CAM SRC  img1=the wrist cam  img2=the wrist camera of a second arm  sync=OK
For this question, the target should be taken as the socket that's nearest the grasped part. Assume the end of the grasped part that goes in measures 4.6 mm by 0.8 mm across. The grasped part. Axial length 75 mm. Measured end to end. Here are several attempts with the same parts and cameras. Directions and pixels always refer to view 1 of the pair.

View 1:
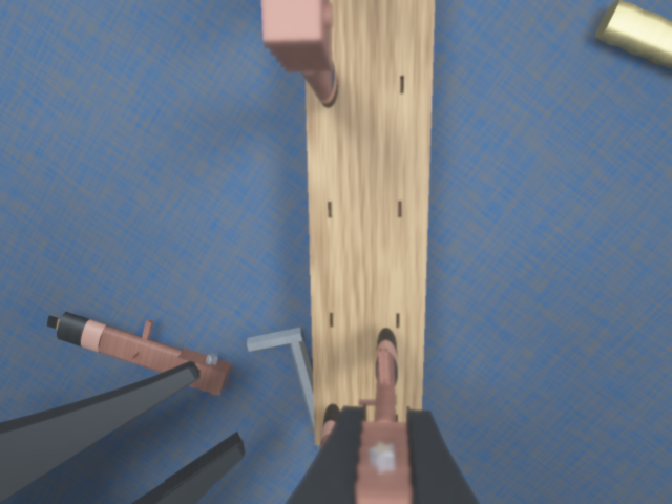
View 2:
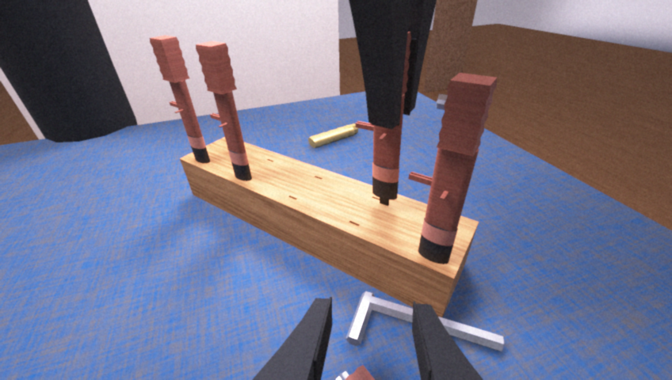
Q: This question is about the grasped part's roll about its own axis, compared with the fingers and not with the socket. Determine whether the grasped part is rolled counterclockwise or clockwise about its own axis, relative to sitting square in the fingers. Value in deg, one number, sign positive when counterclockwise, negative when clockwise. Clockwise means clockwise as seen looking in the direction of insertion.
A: 3

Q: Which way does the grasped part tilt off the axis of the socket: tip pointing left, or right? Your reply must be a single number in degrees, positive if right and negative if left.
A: 4

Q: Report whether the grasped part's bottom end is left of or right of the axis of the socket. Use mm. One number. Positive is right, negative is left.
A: -4

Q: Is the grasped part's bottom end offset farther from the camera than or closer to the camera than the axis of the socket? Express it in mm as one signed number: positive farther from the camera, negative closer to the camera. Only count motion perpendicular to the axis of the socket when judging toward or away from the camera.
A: 5

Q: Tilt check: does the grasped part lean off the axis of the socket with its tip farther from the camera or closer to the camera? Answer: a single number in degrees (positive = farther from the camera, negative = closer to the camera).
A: 1

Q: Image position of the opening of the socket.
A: (397,320)

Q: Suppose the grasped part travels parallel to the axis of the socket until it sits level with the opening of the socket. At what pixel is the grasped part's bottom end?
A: (386,336)

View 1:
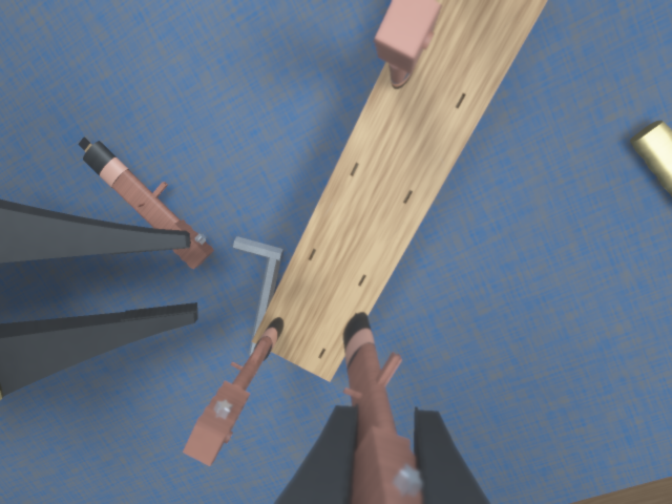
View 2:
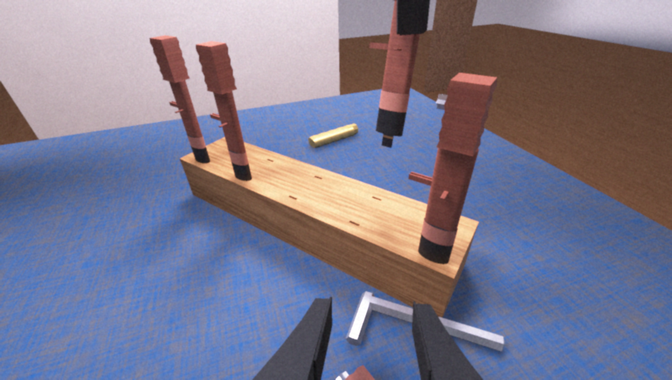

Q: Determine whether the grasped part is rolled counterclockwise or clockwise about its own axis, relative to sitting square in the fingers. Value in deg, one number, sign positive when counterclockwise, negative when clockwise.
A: -28

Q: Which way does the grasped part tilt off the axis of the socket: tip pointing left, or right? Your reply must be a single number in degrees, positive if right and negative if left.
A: -12

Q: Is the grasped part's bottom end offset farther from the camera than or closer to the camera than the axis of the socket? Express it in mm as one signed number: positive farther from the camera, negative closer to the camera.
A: 3

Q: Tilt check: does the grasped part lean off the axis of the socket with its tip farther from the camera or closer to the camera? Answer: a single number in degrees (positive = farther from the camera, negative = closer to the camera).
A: -3

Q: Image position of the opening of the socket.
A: (362,280)

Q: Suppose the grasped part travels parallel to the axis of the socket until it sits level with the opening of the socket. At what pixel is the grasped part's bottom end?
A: (360,287)
